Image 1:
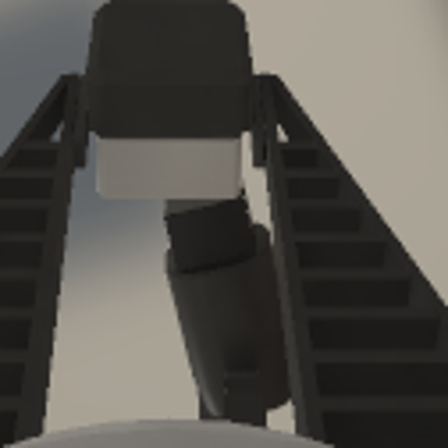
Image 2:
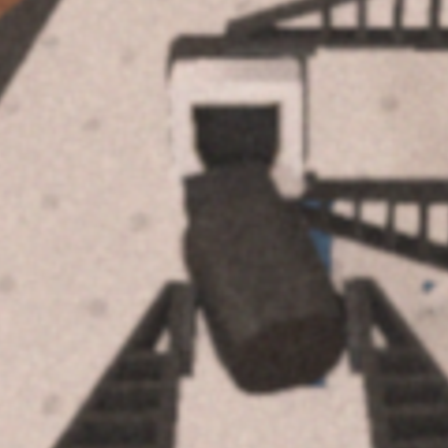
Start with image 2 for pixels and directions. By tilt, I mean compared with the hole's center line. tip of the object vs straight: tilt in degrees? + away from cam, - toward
-13°
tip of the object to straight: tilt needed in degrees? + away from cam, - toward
+13°
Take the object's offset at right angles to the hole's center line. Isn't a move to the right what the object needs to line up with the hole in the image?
Yes
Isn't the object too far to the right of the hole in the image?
No
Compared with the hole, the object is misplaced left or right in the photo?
Left
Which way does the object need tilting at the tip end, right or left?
Right
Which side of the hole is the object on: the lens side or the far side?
the far side
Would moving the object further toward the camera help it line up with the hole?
Yes
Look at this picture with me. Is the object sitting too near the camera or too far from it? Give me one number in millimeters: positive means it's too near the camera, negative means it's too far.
-6.2 mm
